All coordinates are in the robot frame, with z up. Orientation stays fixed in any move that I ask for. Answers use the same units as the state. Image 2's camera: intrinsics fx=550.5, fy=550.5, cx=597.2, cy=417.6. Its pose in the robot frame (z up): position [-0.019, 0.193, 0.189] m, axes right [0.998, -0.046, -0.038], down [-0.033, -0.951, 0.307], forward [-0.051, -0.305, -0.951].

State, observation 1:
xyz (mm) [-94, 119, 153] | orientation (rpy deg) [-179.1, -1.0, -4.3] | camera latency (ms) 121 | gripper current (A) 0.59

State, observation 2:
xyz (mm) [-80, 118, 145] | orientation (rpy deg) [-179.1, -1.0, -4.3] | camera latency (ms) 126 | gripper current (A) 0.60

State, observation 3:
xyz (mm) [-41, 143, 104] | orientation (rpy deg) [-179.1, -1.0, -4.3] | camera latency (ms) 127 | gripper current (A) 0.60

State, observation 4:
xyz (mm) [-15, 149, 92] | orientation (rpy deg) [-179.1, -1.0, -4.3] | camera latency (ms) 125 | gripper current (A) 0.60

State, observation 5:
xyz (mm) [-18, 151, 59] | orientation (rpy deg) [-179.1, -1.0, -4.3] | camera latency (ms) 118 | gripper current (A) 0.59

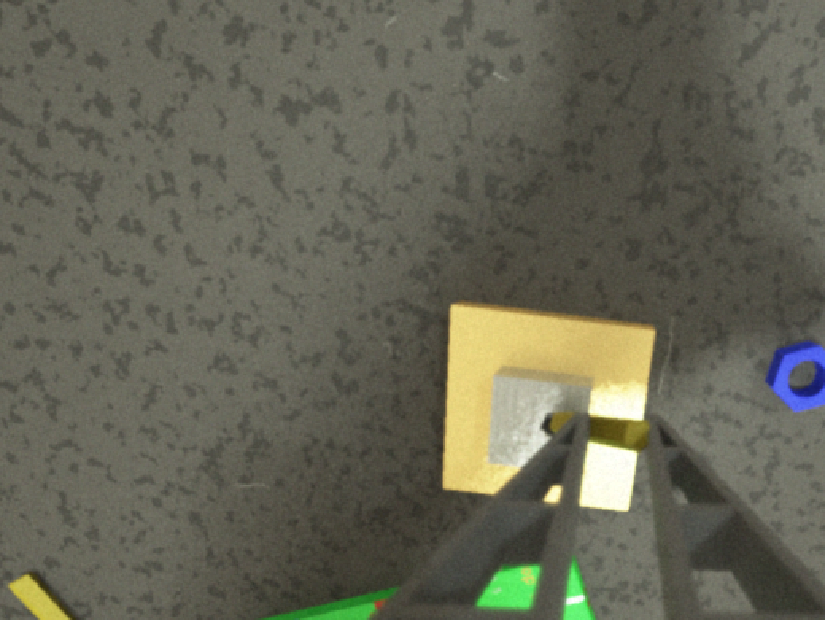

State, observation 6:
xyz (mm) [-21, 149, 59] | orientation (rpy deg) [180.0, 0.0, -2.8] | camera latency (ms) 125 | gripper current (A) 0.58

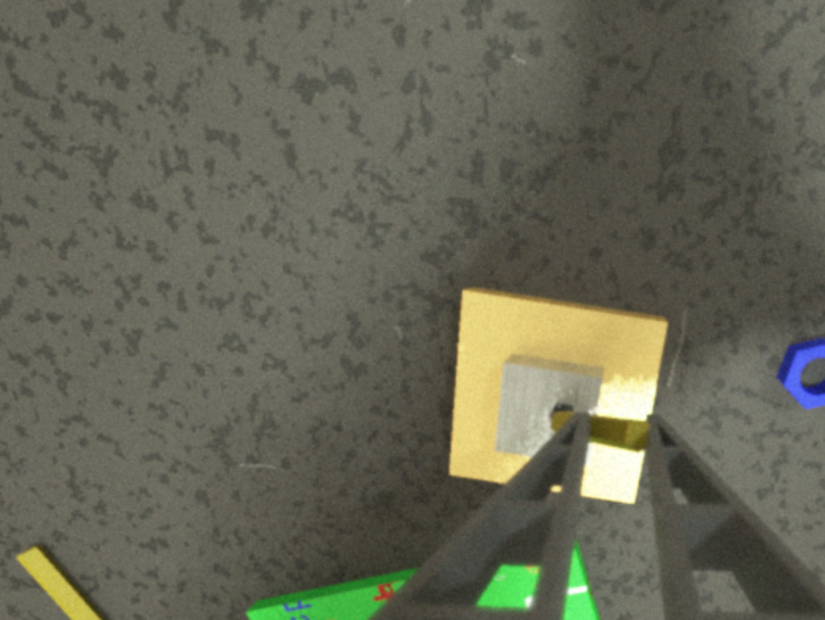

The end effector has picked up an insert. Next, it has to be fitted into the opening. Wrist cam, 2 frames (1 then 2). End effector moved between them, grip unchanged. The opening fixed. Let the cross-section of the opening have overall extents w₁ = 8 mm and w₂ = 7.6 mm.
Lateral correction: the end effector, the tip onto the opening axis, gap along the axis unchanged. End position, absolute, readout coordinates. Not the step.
[-21, 150, 59]
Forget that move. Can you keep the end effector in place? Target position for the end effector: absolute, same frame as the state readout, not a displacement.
[-21, 149, 59]
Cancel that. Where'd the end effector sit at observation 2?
[-80, 118, 145]
